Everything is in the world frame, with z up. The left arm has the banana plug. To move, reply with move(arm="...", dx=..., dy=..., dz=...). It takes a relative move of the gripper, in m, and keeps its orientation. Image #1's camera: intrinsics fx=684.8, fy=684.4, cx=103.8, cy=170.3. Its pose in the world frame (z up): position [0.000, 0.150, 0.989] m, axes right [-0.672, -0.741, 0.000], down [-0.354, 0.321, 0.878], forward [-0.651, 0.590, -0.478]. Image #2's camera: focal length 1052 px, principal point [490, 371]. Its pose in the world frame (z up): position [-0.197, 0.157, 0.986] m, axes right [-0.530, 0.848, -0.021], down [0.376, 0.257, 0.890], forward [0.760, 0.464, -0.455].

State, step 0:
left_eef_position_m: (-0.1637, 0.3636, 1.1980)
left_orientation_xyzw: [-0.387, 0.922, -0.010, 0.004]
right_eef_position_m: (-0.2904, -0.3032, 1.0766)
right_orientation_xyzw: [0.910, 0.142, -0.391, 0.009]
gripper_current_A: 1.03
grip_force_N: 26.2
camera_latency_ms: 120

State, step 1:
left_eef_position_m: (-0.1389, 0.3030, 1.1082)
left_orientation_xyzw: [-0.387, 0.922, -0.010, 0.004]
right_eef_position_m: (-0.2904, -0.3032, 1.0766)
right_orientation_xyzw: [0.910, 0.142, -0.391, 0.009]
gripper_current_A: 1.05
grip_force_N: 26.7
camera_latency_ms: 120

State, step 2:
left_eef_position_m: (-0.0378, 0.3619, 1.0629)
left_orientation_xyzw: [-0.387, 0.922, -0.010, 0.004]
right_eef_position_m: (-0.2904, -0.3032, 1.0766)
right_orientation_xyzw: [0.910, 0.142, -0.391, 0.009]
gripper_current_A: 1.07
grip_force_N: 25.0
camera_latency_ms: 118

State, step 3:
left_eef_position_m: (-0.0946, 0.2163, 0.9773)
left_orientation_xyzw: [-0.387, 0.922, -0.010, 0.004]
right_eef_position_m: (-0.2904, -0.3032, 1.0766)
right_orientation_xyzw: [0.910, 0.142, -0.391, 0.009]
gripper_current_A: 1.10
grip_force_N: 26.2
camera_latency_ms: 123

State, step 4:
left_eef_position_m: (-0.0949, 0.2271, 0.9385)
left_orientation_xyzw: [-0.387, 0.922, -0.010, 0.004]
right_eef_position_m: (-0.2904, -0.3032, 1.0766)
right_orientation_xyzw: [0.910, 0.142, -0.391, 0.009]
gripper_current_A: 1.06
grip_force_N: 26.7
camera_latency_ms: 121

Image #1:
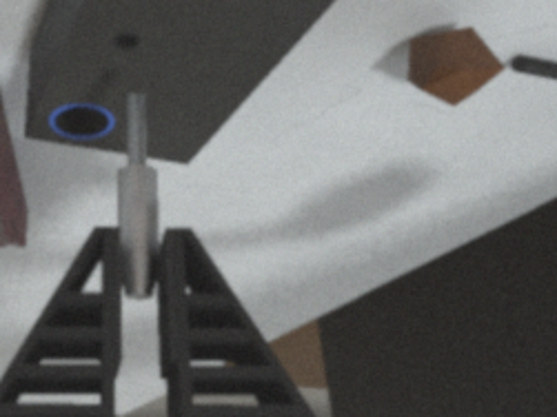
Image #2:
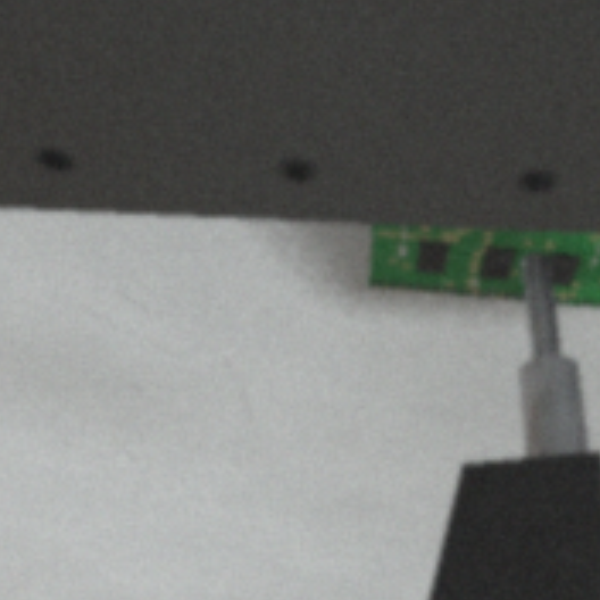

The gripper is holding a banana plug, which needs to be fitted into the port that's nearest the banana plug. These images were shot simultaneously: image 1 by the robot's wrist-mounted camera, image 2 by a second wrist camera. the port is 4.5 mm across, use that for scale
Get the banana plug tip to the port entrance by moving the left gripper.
move(arm="left", dx=0.0013, dy=0.0012, dz=-0.0145)

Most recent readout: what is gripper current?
1.06 A

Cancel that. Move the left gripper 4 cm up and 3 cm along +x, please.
move(arm="left", dx=0.0300, dy=0.0000, dz=0.0400)

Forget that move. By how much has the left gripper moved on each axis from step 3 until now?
(-0.0003, 0.0108, -0.0388)
